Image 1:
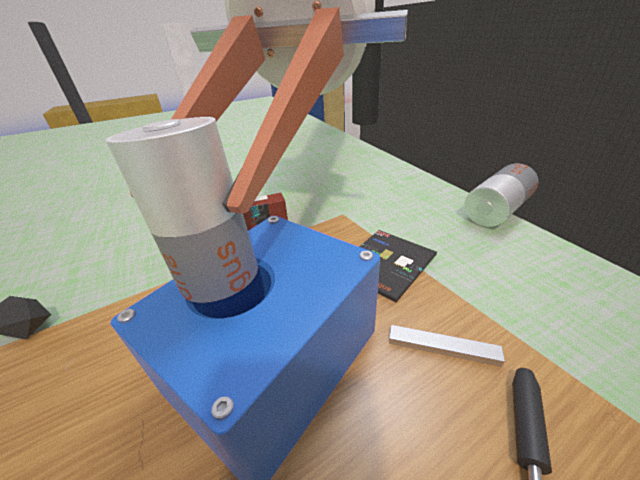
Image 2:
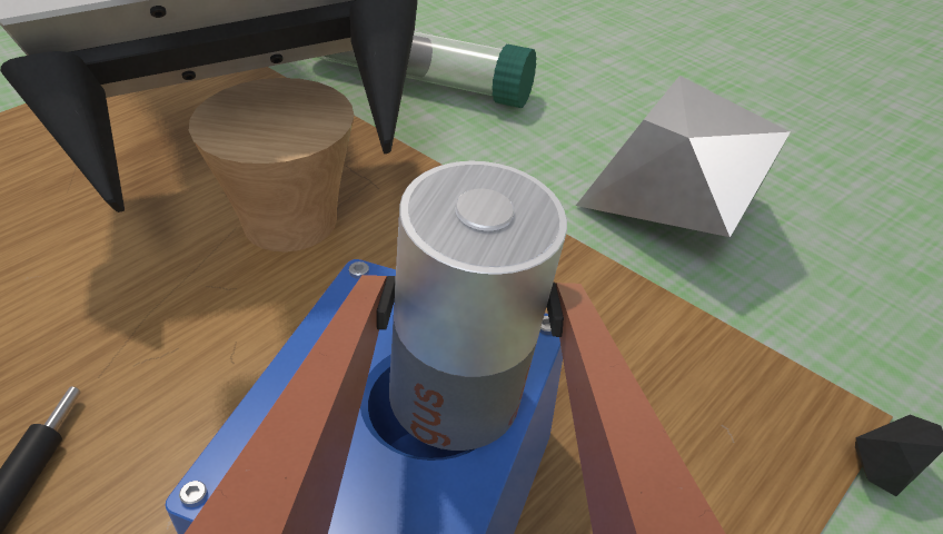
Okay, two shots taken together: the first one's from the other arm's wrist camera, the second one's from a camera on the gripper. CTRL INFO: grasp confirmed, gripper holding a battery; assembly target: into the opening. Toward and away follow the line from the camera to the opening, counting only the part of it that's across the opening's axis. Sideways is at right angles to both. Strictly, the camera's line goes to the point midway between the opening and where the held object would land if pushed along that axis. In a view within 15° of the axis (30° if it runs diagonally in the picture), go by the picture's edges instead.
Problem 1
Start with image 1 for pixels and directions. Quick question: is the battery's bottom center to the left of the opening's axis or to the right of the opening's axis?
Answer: left
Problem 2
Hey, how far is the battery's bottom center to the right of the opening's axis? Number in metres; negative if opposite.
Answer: -0.0034
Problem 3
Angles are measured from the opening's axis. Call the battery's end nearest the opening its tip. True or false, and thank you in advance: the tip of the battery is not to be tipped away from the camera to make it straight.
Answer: False
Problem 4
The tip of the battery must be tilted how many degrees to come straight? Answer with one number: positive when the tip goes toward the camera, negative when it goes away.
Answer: -5.4°
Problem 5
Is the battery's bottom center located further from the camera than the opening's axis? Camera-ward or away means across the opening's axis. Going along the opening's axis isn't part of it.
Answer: yes
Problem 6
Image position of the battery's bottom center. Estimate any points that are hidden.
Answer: (219, 275)
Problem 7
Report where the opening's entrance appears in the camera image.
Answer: (231, 284)
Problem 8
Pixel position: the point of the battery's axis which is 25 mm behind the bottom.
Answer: (200, 224)
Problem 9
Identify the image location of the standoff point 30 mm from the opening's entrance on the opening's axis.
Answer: (212, 224)
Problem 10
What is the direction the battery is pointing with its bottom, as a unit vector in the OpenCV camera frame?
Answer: [0.13, 0.85, 0.52]
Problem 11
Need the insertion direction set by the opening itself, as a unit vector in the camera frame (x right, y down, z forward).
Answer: [0.06, 0.81, 0.58]
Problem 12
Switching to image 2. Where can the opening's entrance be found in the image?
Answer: (433, 397)
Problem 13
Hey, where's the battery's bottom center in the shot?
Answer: (454, 393)
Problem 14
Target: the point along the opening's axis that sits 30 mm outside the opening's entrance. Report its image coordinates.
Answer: (432, 315)
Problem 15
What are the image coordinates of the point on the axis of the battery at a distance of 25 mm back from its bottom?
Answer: (465, 330)
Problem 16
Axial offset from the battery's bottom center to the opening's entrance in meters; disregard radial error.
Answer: 0.0028 m
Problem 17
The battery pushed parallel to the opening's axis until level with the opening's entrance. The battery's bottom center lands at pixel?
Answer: (454, 400)
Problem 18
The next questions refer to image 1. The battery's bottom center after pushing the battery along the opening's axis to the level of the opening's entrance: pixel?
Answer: (221, 280)
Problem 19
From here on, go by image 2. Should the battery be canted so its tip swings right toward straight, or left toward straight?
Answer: Right
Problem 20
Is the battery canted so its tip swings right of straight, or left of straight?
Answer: Left
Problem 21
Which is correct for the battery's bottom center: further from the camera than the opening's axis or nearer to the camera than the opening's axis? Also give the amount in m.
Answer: 0.0010 m nearer
